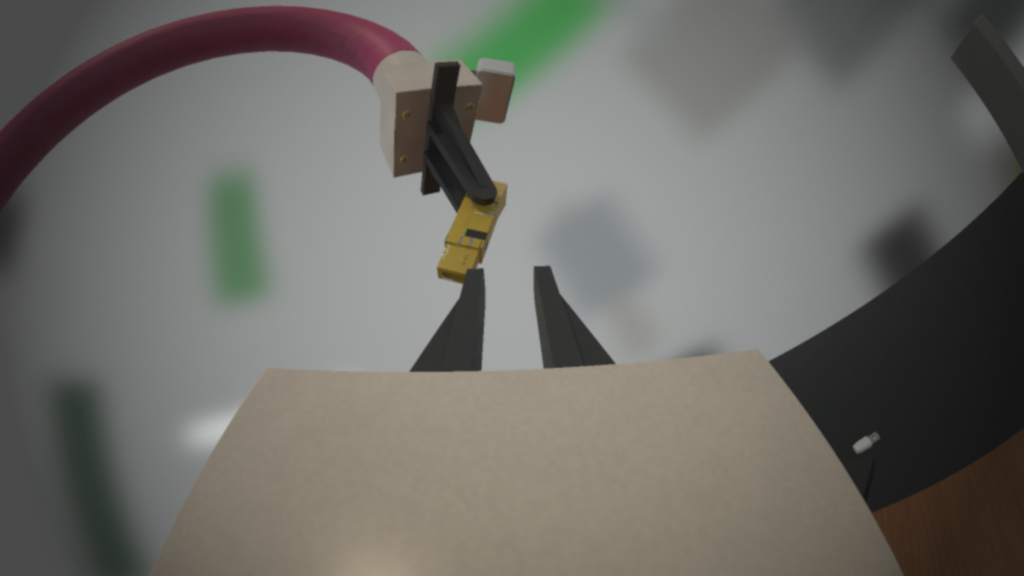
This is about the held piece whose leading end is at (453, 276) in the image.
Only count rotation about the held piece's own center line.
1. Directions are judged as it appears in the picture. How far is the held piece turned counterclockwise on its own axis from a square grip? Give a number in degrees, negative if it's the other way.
9.6
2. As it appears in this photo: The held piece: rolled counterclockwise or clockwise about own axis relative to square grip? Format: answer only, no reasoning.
counterclockwise
